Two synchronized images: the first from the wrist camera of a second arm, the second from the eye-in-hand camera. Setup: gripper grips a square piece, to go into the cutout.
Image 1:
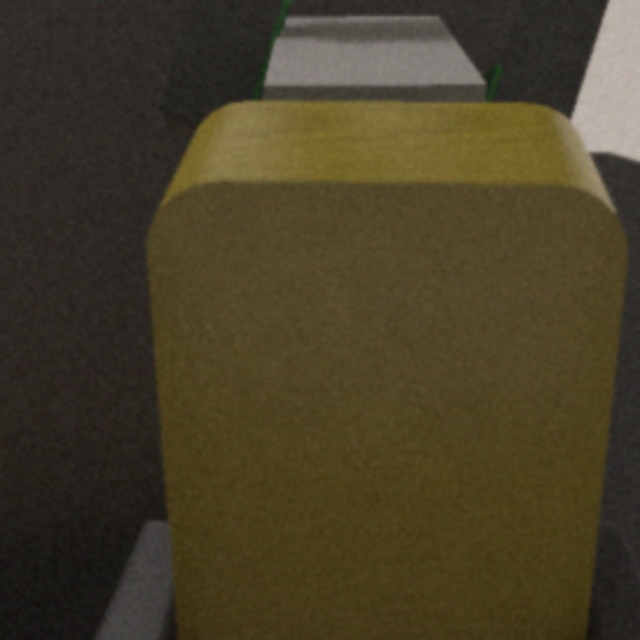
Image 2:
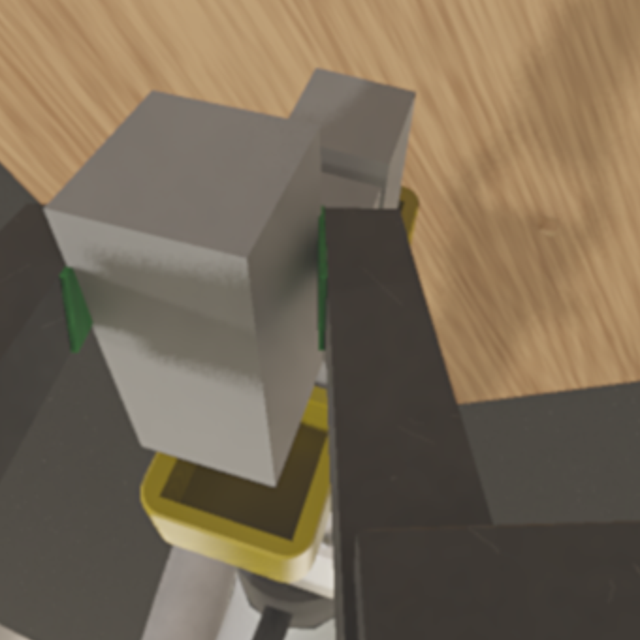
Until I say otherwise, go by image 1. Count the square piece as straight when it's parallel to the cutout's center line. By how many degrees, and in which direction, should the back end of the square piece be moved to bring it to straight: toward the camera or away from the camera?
5°, toward the camera

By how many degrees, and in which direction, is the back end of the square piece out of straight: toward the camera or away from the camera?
5°, away from the camera

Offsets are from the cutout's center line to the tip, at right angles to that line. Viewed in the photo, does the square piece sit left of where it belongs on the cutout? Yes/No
Yes

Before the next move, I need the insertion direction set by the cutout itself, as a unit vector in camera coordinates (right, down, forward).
[-0.04, 0.44, -0.90]

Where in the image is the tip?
(374, 192)

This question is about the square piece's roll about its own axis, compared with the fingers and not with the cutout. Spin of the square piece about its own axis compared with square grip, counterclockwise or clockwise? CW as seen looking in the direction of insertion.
Clockwise

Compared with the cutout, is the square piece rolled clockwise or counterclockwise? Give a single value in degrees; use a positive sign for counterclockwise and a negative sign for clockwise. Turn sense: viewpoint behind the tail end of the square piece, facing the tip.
0

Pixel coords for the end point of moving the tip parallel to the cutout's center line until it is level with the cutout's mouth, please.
(371, 276)

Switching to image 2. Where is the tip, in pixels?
(236, 402)

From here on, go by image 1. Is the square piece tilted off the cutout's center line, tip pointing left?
No

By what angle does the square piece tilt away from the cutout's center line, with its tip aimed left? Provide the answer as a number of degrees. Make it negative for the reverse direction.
-3

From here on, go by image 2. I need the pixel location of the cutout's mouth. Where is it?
(252, 450)

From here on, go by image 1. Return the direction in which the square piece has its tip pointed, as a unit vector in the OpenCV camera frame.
[0.01, 0.36, -0.93]

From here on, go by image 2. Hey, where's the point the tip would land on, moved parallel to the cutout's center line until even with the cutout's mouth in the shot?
(245, 447)

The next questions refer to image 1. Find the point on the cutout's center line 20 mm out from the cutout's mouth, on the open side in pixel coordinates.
(388, 206)

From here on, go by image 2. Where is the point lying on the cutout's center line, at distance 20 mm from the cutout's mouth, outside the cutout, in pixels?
(246, 414)

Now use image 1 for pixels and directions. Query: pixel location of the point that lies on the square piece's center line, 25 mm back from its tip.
(367, 145)

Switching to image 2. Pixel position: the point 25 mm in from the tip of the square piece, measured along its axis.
(223, 328)

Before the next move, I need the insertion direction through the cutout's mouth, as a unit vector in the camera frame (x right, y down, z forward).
[-0.07, 0.65, 0.76]

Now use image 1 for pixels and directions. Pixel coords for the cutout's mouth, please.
(387, 276)

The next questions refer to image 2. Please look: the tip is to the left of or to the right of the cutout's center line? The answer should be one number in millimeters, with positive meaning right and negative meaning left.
-1.4

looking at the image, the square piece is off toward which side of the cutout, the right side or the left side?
the left side
